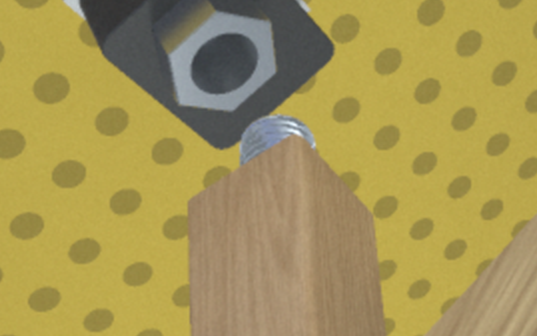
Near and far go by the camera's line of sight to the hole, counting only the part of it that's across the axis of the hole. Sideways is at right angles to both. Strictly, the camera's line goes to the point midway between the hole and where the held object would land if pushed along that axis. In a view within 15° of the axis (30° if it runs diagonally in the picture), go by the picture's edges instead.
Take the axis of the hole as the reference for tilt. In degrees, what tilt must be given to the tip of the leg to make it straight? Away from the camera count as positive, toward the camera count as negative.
-13°
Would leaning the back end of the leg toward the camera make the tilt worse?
Yes
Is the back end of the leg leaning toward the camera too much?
Yes
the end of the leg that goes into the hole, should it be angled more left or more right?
left
